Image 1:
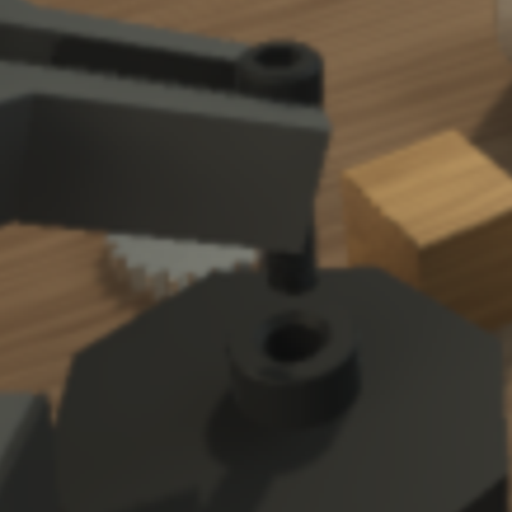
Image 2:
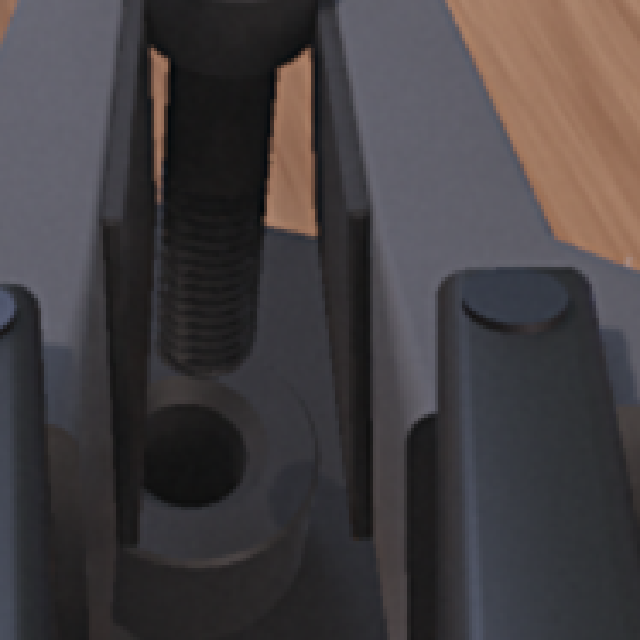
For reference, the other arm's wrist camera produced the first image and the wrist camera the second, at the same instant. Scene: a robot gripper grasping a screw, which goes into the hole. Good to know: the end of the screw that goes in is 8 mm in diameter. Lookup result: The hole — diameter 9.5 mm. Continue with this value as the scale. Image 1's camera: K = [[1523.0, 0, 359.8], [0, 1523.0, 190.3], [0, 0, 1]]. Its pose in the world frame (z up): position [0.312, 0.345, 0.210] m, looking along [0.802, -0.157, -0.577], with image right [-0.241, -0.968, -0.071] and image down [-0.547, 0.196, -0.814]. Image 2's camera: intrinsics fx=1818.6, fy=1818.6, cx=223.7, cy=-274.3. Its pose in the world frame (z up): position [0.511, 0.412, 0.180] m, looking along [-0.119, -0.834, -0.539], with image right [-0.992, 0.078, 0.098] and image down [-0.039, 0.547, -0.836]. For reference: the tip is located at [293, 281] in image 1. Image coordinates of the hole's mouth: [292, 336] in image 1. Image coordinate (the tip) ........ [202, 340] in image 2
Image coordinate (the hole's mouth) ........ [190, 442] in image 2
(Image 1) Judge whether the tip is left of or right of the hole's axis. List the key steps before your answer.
Tip at [293, 281], hole at [292, 336]
Gap along the axis ≈ 10.8 mm
Pushed straight in, it lands at [300, 335]
Its miss has a component of 8.1 px right
Scale that way ≈ 6.37 px/mm
Offset = 8.1 / 6.37 = 1.3 mm
Answer: right

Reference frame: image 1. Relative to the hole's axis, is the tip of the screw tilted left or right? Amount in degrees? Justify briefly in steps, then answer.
Tip at [293, 281]
30 mm back along its center line: [281, 111]
If it were straight, that would be at [273, 116]
The difference has a component of 9.5 px right
At about 7.04 px/mm, that's 9.5 / 7.04 = 1.3 mm
Its back end leans asin(1.3 / 30) = 2° that way, so its tip points left
Answer: 2° left

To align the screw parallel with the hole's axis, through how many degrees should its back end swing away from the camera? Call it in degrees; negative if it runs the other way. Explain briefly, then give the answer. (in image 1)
Tip at [293, 281]
30 mm back along its center line: [281, 111]
If it were straight, that would be at [273, 116]
The difference has a component of 4.8 px away from the camera
At about 3.74 px/mm, that's 4.8 / 3.74 = 1.3 mm
Its back end leans asin(1.3 / 30) = 2° that way, so its tip points towards the camera
Answer: -2
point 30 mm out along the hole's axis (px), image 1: [272, 180]
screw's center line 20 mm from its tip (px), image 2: [217, 145]
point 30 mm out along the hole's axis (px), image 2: [227, 176]
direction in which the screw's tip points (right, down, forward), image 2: [-0.06, 0.86, 0.50]
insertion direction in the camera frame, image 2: [-0.10, 0.84, 0.54]
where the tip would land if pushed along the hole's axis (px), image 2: [190, 428]
